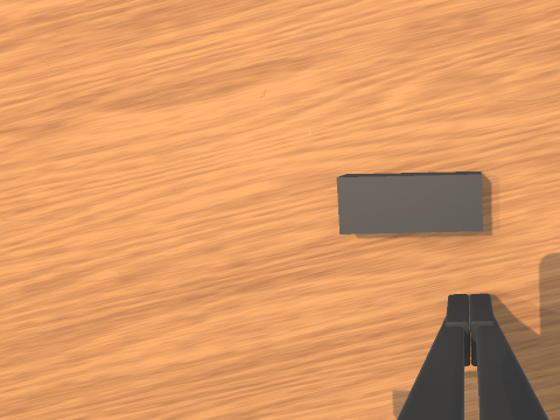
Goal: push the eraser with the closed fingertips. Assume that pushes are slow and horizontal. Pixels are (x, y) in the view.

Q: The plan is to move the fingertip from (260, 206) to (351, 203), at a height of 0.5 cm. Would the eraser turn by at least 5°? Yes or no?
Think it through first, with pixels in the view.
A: In the view, it goes mostly right.
The center of mass is at (412, 201).
The push's line passes through the center of mass.
Pushing right, through the center of mass, slides it with almost no turn.
Answer: No
